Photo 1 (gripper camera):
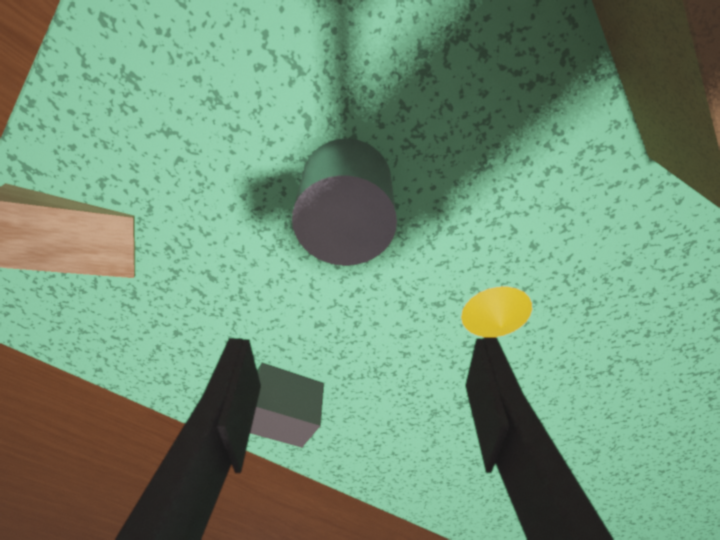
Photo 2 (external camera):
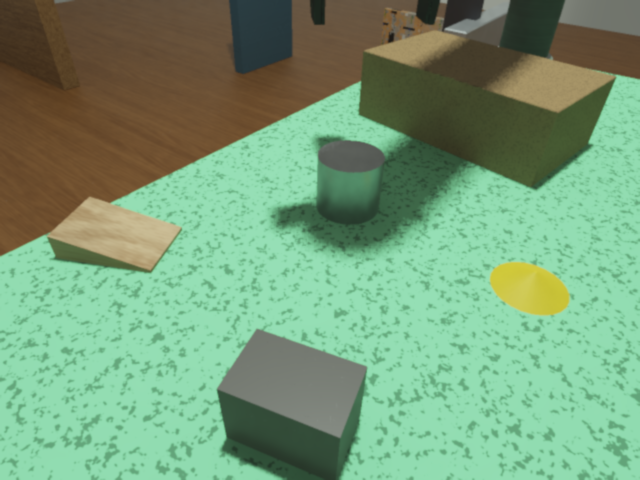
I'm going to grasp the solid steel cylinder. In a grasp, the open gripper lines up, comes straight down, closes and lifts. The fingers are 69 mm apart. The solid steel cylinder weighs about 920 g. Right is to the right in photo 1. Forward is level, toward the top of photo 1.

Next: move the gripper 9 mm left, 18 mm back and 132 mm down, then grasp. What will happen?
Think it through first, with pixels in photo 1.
Open fingertips: (289, 210) and (404, 209)
Their height above the table: 18 mm
Way in: clear.
The fingers overlap it by 32 mm from their tips.
Width at the pads: 54 mm
Once gripped, the pads press on it head-on.
Weight: about 920 g
Center of mass: (345, 201), 10 mm horizontally from the middle of where it's gripped
The pads can hold that.
Answer: It's held firmly, and lifts cleanly.

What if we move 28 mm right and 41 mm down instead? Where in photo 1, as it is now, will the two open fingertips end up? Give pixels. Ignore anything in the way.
(346, 282) and (519, 282)

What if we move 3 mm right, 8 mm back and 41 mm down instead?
(286, 296) and (453, 295)

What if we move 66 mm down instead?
(285, 247) and (439, 246)
